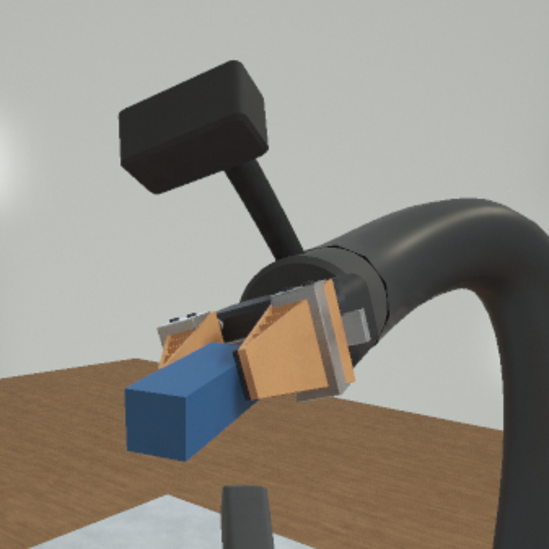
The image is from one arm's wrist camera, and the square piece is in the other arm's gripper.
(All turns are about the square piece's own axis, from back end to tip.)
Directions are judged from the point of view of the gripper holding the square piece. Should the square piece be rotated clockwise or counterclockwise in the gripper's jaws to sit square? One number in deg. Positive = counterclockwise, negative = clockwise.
-18.2

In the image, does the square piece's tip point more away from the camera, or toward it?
Toward

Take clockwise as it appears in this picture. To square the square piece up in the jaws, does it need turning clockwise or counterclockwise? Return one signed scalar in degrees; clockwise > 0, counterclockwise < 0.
-18.2

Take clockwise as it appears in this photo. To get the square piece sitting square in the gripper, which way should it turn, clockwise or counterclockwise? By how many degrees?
Counterclockwise, 18.2°
